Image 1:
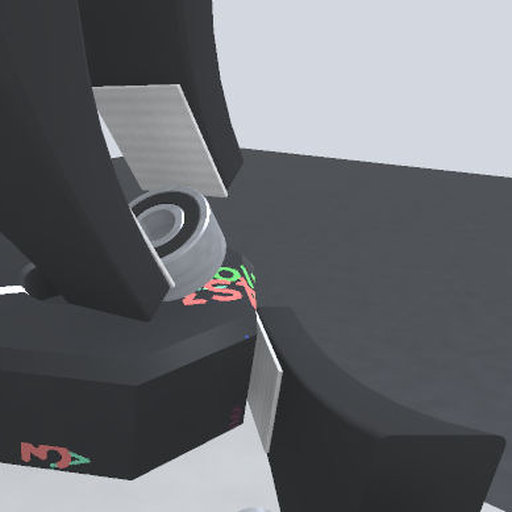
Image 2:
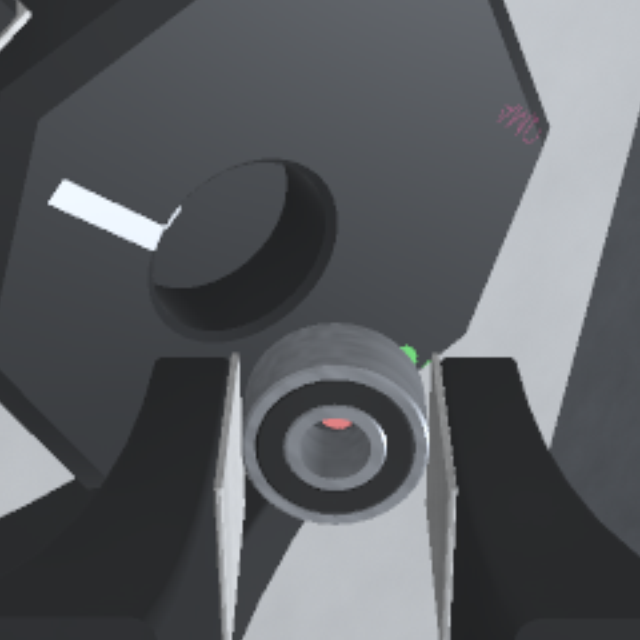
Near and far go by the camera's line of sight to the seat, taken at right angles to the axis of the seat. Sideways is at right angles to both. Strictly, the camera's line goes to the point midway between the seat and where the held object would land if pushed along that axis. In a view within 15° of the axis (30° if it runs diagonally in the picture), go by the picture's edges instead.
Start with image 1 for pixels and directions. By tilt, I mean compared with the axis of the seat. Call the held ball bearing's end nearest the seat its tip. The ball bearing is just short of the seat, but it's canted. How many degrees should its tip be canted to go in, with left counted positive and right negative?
+26°
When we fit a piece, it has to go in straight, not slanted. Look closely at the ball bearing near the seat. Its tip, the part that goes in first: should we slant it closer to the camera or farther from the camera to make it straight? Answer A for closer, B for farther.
A
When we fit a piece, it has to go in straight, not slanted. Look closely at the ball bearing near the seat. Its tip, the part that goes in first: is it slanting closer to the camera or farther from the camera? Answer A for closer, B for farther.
B
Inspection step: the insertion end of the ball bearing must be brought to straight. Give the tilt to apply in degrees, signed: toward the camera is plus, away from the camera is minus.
20°
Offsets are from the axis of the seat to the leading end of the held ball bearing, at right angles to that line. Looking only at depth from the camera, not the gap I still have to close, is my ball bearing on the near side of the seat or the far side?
It's on the near side.
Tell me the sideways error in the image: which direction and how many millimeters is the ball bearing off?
Right, 16.5 mm
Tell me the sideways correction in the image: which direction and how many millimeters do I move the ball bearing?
Left, 16.5 mm
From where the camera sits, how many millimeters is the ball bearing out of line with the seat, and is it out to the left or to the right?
16.5 mm, to the right
